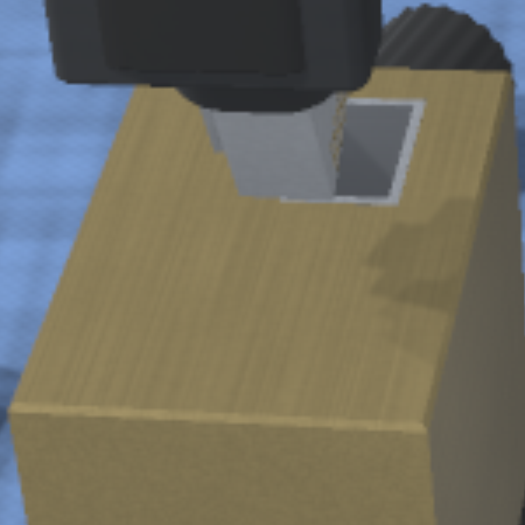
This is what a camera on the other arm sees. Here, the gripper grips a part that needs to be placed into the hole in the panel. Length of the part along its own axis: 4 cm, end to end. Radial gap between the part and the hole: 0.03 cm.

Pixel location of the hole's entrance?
(354, 150)
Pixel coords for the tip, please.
(297, 126)
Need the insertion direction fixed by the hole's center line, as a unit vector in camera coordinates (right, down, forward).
[0.10, 0.80, 0.59]
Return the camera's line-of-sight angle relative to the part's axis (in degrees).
30°
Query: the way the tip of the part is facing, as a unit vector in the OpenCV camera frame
[0.15, 0.43, 0.89]
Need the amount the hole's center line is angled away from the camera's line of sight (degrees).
56°
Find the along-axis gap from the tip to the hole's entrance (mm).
12.6 mm
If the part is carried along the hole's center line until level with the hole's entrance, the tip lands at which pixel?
(312, 272)
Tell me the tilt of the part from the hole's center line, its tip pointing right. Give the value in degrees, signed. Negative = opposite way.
5
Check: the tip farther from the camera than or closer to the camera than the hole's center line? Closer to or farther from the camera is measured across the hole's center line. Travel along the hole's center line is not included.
closer
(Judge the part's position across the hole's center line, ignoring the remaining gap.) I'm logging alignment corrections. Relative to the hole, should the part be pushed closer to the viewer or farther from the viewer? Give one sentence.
It should be pushed farther from the viewer.
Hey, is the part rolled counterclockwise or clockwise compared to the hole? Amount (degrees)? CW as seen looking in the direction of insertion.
0°
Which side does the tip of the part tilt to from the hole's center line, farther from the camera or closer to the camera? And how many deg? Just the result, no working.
farther, 27°
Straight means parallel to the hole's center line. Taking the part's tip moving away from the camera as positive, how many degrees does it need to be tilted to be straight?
-27°
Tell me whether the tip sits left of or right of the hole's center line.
left
